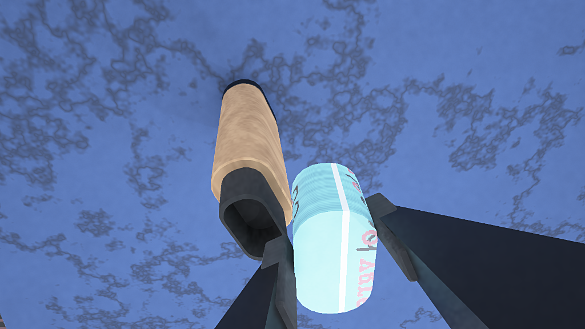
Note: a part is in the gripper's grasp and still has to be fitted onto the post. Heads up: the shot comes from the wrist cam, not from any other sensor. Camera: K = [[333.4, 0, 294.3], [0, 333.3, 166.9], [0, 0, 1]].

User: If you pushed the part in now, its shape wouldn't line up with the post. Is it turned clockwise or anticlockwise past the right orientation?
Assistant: It's turned clockwise past it.

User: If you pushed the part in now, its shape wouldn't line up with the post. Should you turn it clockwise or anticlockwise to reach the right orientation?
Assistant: Turn it anticlockwise.

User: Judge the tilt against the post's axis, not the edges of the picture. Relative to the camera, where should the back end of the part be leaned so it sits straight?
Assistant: Away from the camera

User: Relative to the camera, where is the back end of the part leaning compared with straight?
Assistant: Toward the camera

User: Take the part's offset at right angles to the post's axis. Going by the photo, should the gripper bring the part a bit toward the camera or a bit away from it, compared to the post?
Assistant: A bit away from the camera, 4.4 mm.

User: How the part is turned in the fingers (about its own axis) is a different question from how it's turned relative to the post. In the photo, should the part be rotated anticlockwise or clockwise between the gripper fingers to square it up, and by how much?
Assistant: It should be rotated 21° anticlockwise between the fingers.

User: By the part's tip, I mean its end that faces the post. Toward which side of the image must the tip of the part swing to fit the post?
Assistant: Left

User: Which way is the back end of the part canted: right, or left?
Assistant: It's canted left.

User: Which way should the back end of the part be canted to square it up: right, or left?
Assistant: It should be canted right.

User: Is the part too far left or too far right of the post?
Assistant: right

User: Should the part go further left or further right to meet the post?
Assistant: left
